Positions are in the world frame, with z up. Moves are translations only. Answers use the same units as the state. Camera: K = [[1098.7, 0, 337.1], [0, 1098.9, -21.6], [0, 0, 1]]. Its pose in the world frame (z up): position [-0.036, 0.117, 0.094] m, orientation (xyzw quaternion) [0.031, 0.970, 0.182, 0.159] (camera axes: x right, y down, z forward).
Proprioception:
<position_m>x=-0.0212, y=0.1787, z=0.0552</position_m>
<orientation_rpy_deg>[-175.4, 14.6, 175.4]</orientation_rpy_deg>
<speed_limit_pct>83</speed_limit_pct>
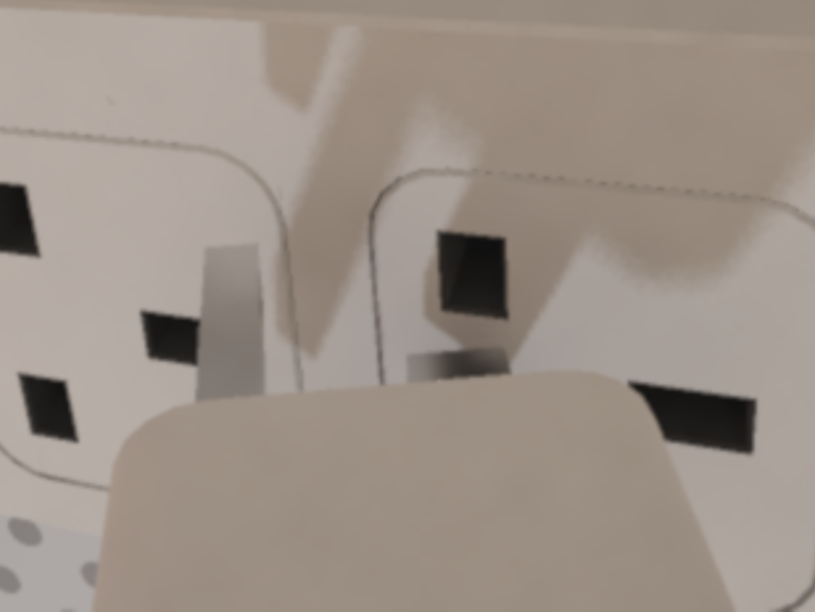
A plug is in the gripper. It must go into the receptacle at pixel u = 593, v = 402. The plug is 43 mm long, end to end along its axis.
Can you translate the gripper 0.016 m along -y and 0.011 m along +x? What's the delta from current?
x=0.0110, y=-0.0160, z=0.0000
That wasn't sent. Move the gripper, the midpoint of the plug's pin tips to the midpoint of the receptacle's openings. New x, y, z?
x=-0.0391, y=0.1828, z=0.0510
